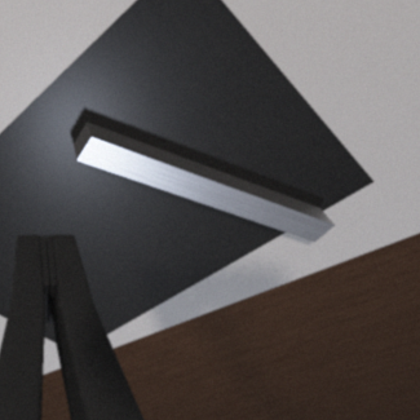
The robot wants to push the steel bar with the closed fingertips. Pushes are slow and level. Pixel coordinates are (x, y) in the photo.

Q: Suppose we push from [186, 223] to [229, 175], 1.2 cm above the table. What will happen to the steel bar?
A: It slides, and turns counterclockwise by about 20° (seen from above).
